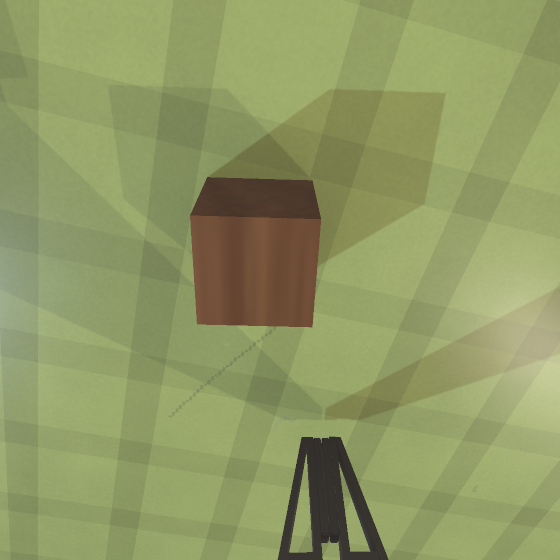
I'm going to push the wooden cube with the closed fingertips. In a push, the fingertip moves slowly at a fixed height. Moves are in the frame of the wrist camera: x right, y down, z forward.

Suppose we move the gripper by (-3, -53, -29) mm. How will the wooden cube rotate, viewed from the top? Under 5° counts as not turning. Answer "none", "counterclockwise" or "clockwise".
counterclockwise

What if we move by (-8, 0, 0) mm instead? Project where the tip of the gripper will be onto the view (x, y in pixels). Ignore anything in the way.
(288, 441)

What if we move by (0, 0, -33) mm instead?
(335, 502)
